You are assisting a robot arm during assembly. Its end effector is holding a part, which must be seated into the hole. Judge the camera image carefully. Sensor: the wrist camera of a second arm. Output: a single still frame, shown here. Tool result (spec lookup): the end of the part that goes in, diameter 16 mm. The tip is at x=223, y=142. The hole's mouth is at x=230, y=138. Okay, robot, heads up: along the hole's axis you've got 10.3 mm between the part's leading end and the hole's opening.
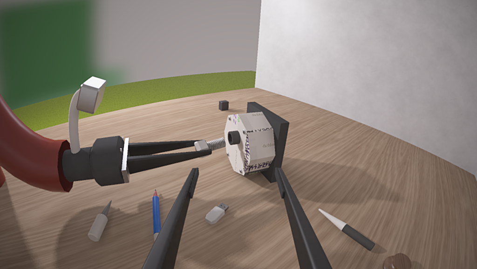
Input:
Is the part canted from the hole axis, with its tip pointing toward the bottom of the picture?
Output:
No
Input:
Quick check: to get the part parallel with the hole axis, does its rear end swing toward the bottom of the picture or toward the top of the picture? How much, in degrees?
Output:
Up, 8 degrees
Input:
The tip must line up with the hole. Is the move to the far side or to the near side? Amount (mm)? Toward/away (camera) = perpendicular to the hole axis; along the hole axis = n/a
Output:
Hard to tell from this view: probably between 18.0 mm to the near side and 0.0 mm. A closer look or another angle would help.
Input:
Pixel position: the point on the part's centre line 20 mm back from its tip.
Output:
x=212, y=145
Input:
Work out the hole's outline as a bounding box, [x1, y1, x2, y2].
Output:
[228, 133, 232, 143]
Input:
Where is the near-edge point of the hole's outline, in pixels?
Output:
x=231, y=138
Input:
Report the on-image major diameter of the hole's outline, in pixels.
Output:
10 px
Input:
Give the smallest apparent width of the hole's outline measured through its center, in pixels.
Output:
4 px
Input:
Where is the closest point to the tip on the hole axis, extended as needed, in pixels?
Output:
x=223, y=139
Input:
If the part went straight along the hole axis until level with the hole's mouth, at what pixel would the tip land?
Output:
x=229, y=141
